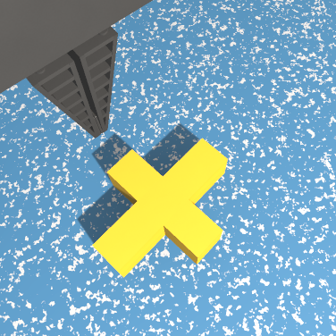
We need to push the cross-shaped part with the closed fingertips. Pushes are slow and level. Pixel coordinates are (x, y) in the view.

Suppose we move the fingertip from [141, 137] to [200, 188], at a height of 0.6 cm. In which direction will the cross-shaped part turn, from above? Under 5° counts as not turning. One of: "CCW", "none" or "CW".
CW
